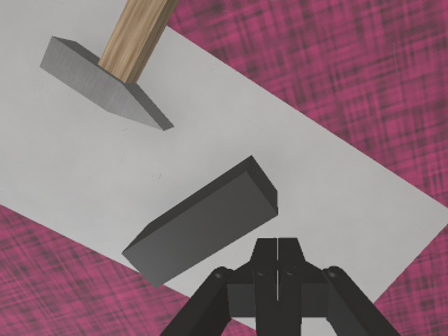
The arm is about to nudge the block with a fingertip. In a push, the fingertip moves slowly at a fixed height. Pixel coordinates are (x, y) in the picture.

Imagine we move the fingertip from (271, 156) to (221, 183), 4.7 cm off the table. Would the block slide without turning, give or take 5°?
No.
